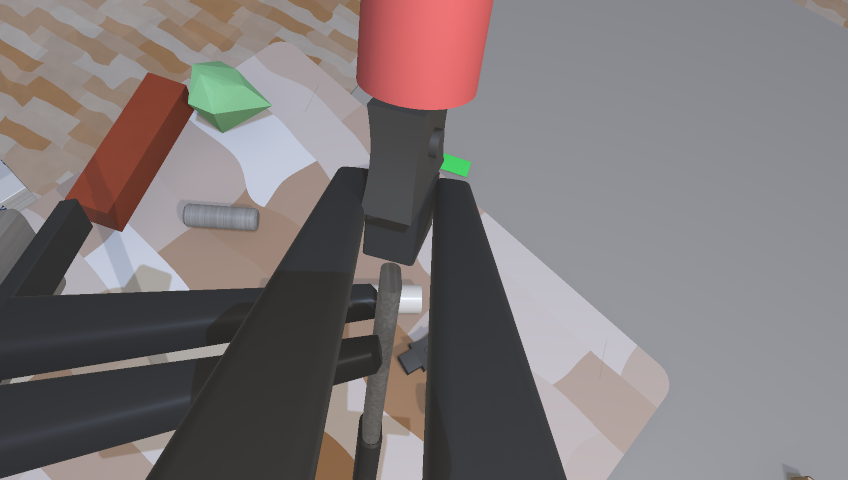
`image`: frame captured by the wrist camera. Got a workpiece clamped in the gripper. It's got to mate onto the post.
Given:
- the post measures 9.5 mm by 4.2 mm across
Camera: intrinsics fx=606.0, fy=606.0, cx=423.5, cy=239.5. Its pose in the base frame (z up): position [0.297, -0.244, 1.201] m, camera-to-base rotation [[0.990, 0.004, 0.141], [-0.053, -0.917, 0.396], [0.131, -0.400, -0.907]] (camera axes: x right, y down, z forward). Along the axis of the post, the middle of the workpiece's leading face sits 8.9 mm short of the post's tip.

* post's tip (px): (391, 277)
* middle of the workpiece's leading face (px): (398, 238)
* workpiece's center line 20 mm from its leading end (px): (409, 148)
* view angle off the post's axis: 49°
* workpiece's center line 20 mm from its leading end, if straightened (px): (411, 148)
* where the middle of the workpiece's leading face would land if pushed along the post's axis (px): (393, 273)
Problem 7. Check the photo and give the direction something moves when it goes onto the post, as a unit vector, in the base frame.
[-0.05, -0.48, -0.88]
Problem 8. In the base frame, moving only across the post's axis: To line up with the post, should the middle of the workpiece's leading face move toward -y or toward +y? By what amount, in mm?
-y, 1 mm
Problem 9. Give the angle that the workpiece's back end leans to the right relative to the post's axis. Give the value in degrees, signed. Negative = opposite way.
-1
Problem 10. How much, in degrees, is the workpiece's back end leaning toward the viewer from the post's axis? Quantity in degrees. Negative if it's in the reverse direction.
0
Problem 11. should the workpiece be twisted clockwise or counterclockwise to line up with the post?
counterclockwise
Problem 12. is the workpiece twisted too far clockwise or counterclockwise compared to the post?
clockwise
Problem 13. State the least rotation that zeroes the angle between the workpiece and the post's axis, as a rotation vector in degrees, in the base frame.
[0, 1, 0]
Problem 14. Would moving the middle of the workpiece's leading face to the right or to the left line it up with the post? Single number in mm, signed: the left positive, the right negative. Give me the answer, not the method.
0
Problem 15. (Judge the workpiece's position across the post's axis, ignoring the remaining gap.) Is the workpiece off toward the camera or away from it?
away
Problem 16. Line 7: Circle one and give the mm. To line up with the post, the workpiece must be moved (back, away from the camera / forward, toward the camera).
Forward, toward the camera, 1 mm
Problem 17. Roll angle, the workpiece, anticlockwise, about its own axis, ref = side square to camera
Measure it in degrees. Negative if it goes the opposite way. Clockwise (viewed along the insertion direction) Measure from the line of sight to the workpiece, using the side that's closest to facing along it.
-13
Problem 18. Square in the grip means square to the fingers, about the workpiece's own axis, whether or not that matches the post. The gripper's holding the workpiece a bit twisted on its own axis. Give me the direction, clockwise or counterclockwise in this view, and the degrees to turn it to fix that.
Counterclockwise, 13°
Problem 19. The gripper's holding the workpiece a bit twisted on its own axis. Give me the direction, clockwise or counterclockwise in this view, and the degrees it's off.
Clockwise, 13°
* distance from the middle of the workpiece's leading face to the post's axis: 1 mm
